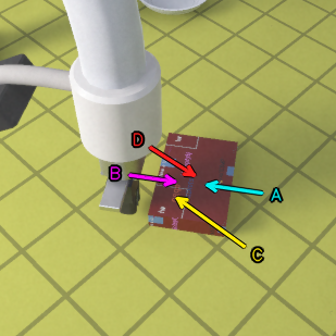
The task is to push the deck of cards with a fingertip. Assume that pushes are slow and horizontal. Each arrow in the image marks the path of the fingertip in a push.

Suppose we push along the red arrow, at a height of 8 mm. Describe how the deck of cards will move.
It slides, and turns clockwise by about 10° (seen from above).
